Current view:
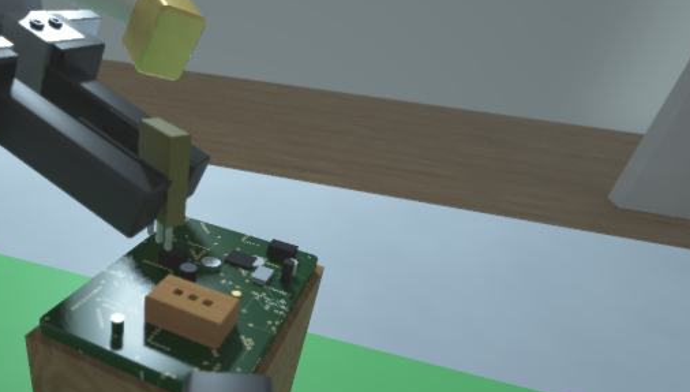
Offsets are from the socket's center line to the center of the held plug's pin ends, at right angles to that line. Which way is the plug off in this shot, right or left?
It's off to the left.
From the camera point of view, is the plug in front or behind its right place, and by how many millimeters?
Behind, 5 mm
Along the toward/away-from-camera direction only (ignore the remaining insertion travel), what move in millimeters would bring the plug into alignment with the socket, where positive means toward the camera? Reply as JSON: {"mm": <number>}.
{"mm": 5}
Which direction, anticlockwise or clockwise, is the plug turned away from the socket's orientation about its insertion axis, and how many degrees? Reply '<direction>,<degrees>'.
clockwise,29
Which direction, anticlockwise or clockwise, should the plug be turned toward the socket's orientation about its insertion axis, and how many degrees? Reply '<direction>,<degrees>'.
anticlockwise,29
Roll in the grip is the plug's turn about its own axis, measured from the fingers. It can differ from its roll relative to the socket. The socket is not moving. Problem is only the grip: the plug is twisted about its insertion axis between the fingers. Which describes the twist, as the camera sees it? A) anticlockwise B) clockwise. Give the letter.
B
